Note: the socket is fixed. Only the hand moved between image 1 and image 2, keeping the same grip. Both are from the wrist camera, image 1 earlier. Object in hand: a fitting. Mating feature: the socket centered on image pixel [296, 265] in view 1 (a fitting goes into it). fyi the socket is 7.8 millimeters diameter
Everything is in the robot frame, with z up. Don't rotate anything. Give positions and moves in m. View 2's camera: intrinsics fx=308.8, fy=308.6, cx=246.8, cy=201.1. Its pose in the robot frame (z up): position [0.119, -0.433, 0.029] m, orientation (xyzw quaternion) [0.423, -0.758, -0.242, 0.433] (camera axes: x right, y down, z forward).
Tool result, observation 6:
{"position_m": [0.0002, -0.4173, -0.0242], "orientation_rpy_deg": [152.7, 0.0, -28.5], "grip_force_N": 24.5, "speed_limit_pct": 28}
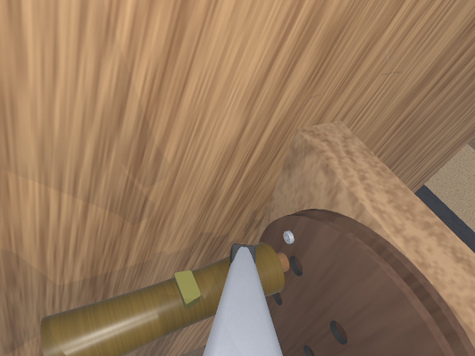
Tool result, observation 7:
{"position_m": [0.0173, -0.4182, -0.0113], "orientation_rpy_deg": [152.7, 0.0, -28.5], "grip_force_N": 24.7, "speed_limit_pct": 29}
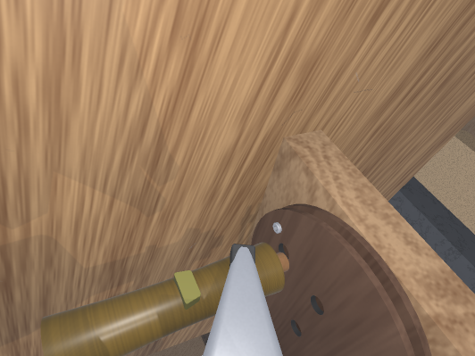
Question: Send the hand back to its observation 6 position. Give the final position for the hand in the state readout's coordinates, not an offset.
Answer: [0.0002, -0.4173, -0.0242]
